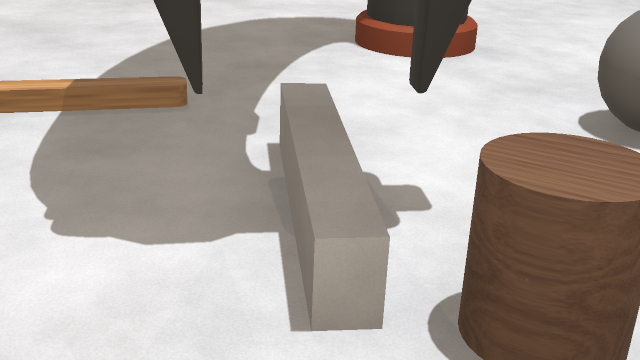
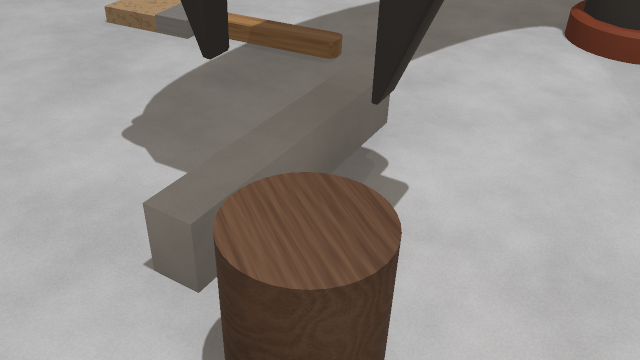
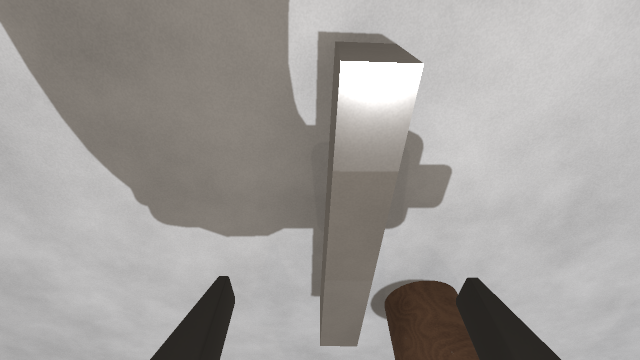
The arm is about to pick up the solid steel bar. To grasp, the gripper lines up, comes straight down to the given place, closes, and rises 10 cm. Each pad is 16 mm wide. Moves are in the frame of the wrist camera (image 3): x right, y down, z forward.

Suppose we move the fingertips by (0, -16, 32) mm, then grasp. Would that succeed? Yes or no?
Yes
